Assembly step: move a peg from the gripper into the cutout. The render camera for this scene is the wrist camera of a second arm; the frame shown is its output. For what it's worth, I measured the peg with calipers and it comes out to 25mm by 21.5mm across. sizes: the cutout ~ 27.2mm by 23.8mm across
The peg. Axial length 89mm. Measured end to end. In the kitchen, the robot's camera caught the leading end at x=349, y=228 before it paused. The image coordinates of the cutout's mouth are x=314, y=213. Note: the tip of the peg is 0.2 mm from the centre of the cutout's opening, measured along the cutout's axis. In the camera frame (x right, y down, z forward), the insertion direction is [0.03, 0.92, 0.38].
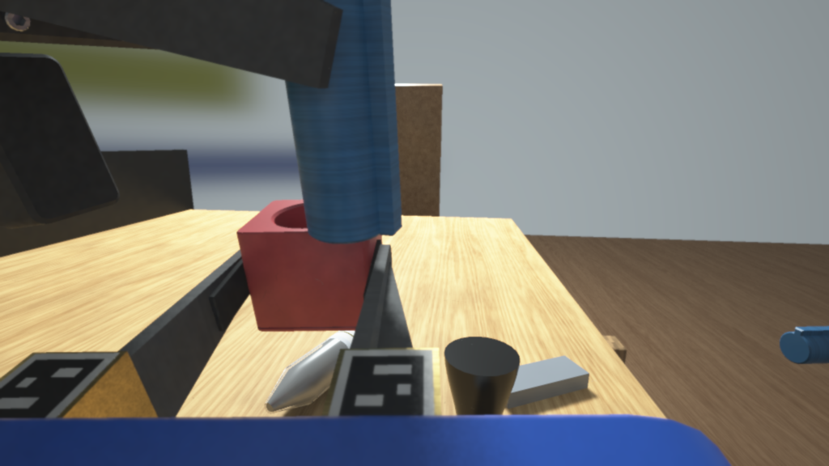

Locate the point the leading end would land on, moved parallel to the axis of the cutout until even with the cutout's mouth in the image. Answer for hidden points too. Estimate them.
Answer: x=349, y=229
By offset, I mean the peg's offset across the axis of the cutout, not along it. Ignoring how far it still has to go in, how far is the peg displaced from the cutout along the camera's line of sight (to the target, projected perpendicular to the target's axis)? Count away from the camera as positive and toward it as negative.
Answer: -17.0 mm
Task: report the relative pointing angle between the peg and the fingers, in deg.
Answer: 70°
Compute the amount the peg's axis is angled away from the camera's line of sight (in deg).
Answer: 69°
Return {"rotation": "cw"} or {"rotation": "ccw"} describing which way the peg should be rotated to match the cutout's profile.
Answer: {"rotation": "ccw"}
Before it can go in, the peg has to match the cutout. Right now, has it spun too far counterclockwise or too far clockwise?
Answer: clockwise
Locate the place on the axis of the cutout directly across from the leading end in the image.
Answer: x=314, y=212
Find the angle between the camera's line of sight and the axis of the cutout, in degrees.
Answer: 72°
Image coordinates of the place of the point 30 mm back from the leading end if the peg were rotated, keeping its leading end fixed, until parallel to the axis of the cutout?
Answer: x=337, y=112
